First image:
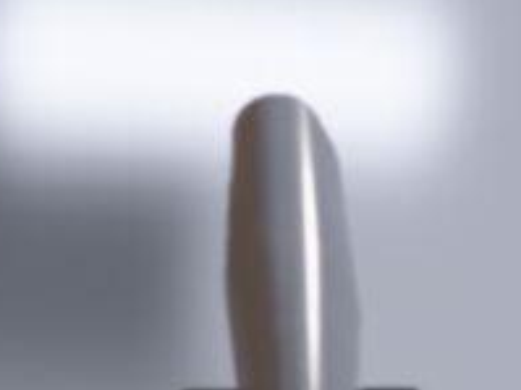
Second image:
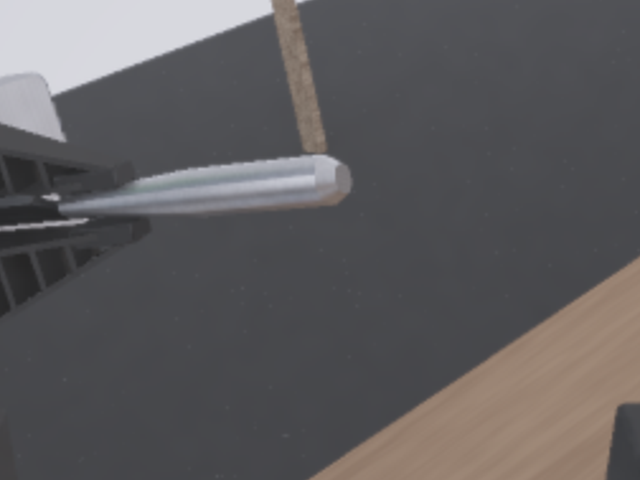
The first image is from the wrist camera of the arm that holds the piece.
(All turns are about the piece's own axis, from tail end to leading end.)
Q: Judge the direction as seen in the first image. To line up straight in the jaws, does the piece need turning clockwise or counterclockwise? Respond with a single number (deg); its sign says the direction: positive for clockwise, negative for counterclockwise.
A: 27

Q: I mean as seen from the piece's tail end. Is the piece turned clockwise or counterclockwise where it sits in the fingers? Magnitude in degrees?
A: counterclockwise, 27°

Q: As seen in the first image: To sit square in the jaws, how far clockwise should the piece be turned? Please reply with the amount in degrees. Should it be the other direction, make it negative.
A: 27

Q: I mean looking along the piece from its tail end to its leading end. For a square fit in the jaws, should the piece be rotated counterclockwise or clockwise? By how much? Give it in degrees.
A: clockwise, 27°
